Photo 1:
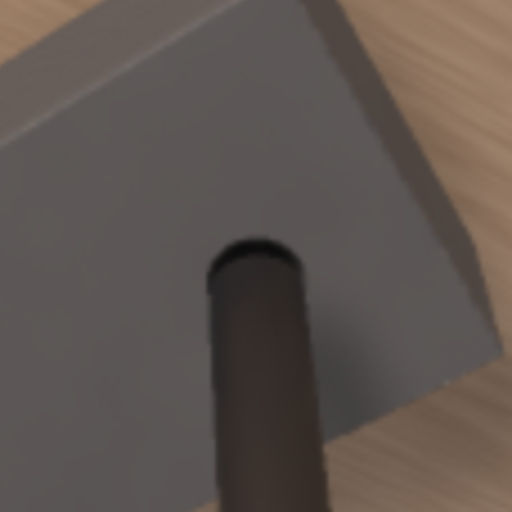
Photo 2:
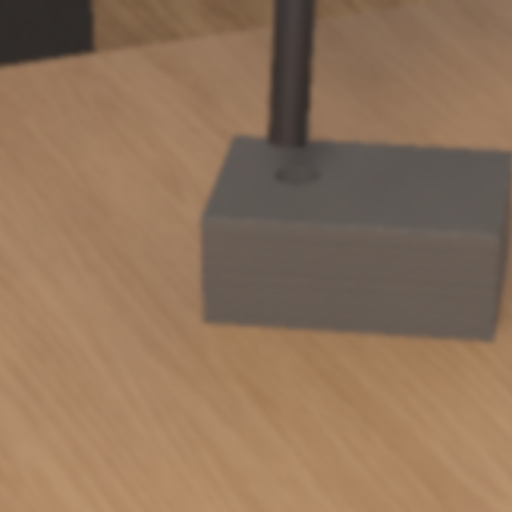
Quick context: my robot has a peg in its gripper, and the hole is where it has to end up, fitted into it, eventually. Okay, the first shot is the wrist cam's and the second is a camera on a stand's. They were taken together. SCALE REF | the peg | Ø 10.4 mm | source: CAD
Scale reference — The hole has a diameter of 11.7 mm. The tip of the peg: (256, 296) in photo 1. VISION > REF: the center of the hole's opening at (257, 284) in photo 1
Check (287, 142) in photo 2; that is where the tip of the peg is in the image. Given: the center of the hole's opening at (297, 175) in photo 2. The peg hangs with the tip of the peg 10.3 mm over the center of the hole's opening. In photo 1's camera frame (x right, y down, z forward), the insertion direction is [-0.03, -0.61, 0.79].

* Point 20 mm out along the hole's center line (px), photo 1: (259, 378)
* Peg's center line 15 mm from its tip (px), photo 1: (264, 388)
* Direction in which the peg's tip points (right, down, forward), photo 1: [-0.07, -0.72, 0.69]
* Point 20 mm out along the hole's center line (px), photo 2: (297, 100)
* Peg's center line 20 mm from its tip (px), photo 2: (291, 62)
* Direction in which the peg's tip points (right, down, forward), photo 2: [-0.06, 0.88, 0.48]
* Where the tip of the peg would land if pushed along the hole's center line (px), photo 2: (287, 180)
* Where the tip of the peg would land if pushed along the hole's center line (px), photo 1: (255, 251)
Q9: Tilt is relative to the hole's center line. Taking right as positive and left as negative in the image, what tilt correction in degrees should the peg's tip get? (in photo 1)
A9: 2.2°
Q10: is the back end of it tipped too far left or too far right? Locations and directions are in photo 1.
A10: right
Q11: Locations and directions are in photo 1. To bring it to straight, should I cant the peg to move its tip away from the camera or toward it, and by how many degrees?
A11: Tip away from the camera, 8.1°
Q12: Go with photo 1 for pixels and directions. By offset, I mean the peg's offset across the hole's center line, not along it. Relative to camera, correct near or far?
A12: Far
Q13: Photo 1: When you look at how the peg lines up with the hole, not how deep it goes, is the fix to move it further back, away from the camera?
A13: Yes
